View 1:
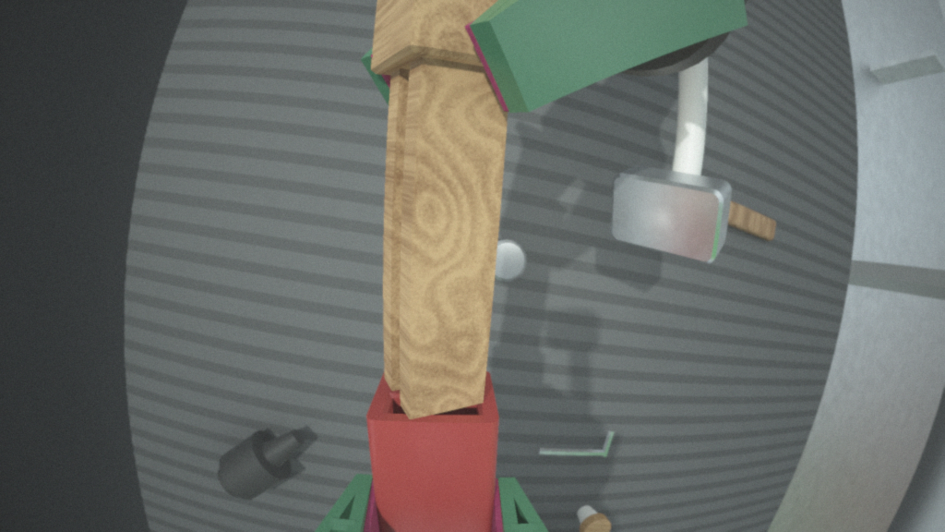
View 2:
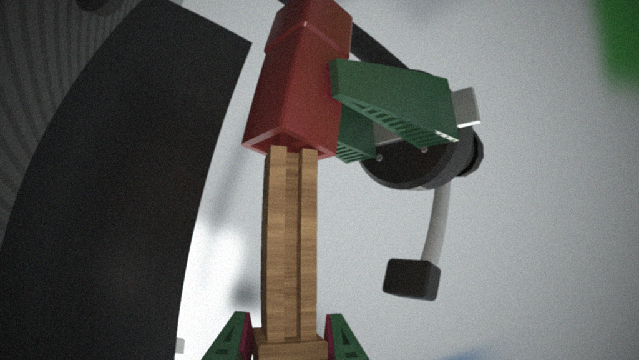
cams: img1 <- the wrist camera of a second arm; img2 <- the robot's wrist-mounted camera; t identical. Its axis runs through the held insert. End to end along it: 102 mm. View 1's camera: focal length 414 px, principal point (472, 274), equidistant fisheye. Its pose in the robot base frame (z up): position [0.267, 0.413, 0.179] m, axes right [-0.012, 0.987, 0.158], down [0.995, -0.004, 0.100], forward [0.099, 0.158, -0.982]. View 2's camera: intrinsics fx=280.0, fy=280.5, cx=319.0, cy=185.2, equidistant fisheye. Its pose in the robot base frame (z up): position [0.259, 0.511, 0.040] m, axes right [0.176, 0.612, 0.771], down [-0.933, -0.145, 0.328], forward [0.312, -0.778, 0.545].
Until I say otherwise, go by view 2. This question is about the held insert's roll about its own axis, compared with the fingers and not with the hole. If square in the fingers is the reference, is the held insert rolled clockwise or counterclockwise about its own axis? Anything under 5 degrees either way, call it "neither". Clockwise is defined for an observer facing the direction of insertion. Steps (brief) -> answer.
Across its tip, its midline runs from (267, 152) to (310, 157)
Square in the fingers, that would run from (267, 154) to (311, 155)
So it's rolled about 15° clockwise
So: clockwise
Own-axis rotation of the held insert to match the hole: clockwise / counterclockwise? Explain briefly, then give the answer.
Across its tip, its midline runs from (267, 152) to (310, 157)
Matched to the hole, that would run from (271, 149) to (306, 159)
So it's rolled about 26° counterclockwise
So: clockwise
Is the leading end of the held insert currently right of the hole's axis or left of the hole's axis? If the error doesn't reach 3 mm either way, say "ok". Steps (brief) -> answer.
Tip at (289, 154), hole at (287, 149)
Gap along the axis ≈ 1.5 mm
Pushed straight in, it lands at (290, 151)
Its miss has a component of 2.9 px right
Scale that way ≈ 2.5 px/mm
Offset = 2.9 / 2.5 = 1.2 mm
So: ok
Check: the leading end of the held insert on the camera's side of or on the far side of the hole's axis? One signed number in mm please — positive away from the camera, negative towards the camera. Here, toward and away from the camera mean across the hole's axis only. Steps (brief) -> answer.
View 2: tip at (289, 154), hole at (287, 149)
View 1: tip at (431, 390), hole at (434, 392)
Let g be the gap along the axis, d the offset away from view 2's camera, and s the offset to the right in view 2
s ≈ 1.2 mm
In view 2 it looks 2.0 mm out along the axis: 0.93 g + 0.38 d = 2.0
In view 1 it looks -0.7 mm across the axis (right is positive): -0.85 d + 0.53 s = -0.7
Solving: g = 1.5 mm, d = 1.6 mm
So: +1.6
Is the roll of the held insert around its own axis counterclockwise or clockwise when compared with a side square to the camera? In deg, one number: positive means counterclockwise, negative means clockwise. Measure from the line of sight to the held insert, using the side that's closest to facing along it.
-12
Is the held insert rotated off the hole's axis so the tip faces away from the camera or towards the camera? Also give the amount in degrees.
towards, 2 degrees
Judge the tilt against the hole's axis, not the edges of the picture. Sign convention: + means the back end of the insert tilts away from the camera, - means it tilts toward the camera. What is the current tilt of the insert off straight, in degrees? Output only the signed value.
+2
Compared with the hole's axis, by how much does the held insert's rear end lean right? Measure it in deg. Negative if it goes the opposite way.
+7
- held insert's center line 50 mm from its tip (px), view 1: (441, 172)
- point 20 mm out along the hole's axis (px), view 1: (434, 313)
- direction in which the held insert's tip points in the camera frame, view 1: [-0.07, 0.95, 0.29]
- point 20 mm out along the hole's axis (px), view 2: (279, 198)
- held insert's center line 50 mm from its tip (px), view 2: (286, 283)
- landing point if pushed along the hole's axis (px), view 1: (431, 396)
